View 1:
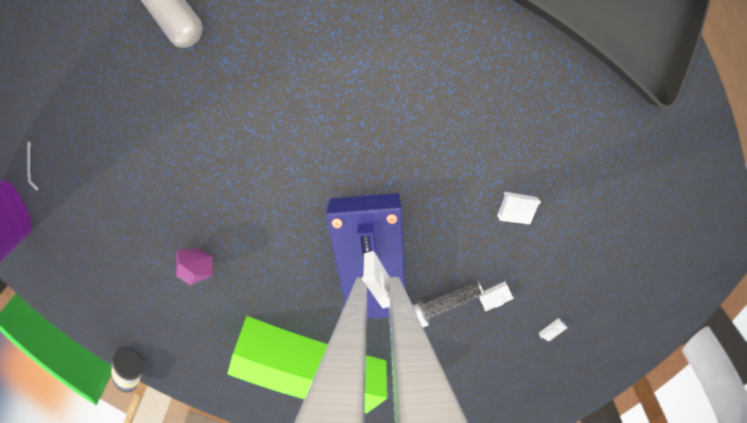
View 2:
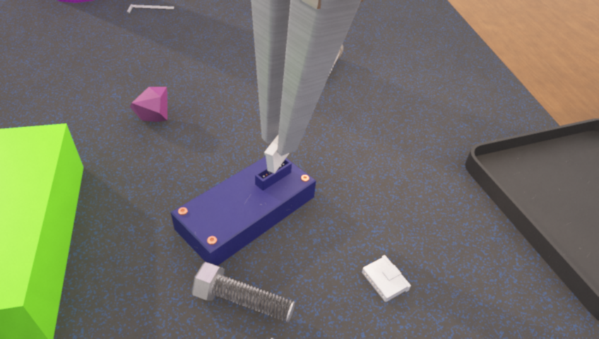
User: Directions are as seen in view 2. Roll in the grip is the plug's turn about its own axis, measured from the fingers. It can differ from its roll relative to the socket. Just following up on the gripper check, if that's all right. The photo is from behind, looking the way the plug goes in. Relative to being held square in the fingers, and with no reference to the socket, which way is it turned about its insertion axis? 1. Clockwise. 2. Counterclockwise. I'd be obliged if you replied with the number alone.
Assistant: 2
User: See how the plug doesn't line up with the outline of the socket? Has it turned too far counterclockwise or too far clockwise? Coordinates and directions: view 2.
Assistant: counterclockwise
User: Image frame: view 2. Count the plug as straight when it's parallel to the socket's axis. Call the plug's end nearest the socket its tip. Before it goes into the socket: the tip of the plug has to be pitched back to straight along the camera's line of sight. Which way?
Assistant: Toward the lens
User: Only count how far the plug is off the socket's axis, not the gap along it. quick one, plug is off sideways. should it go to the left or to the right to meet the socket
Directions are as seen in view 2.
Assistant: to the left
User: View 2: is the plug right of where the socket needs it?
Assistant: yes
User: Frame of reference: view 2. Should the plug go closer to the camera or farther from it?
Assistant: Farther
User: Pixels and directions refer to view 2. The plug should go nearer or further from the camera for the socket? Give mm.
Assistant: Further, 4.1 mm.
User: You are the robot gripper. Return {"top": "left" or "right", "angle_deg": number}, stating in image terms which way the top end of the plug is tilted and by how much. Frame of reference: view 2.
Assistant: {"top": "left", "angle_deg": 5}
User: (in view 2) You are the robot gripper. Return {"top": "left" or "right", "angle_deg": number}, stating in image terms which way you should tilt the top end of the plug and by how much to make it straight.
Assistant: {"top": "right", "angle_deg": 5}
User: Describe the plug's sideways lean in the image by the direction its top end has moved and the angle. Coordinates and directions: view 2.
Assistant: Left, 5°
